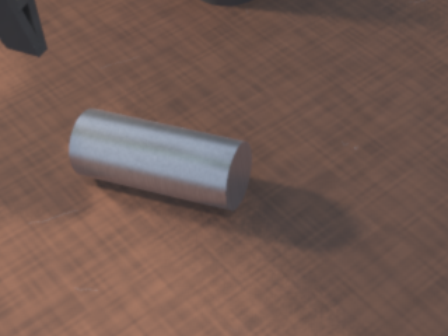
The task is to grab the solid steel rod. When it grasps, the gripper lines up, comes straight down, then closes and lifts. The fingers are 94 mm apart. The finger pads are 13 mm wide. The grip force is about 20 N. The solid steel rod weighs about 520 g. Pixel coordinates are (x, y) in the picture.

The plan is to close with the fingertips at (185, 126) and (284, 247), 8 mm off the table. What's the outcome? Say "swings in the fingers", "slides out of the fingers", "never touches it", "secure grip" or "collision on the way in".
slides out of the fingers
